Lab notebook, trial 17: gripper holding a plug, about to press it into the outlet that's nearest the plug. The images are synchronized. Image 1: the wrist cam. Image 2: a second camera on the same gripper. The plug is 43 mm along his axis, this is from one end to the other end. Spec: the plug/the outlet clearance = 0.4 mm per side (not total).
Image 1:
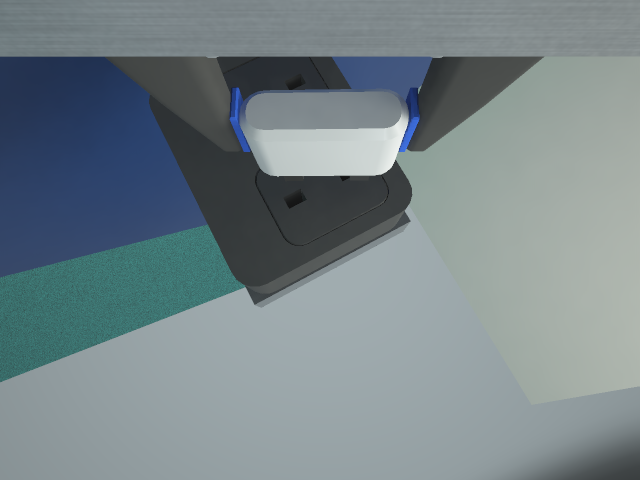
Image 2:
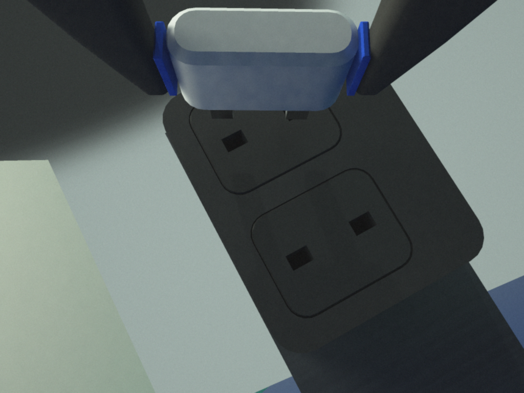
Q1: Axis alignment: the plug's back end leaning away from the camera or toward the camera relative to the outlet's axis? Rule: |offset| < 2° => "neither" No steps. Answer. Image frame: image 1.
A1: neither
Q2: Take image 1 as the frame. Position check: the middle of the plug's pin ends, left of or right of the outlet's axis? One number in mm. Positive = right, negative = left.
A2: 1.8
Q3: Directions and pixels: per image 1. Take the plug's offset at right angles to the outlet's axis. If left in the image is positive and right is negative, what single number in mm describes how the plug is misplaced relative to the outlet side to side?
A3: -1.8 mm
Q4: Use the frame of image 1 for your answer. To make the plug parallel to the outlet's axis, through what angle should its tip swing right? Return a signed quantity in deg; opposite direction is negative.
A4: -1
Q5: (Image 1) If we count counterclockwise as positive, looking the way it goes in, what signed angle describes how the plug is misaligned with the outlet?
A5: -28°
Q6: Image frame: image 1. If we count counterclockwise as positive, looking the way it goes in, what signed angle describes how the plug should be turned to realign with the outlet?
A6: 28°
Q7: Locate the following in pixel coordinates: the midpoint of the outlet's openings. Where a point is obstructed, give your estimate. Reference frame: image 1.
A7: (321, 184)
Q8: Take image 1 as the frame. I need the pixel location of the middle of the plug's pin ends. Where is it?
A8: (326, 175)
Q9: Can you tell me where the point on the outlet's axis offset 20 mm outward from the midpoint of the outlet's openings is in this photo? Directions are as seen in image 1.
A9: (321, 162)
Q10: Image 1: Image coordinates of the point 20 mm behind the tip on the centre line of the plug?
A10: (325, 151)
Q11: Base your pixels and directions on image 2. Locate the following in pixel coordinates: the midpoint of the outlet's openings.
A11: (265, 125)
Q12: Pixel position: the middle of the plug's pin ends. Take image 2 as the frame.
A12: (259, 113)
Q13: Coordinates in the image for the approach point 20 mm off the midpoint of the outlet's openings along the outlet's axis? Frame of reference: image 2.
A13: (265, 98)
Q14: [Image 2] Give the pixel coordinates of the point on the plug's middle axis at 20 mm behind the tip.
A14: (260, 82)
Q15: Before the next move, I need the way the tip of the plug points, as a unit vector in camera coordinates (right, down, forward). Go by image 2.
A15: [-0.02, 0.23, 0.97]
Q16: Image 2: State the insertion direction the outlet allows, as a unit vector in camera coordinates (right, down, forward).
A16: [0.00, 0.22, 0.98]
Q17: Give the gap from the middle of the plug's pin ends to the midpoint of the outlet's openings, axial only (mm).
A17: 9.3 mm
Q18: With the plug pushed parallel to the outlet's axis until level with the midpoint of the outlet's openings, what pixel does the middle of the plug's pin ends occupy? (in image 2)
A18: (259, 124)
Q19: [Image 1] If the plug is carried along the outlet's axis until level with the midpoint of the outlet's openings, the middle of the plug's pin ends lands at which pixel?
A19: (326, 185)
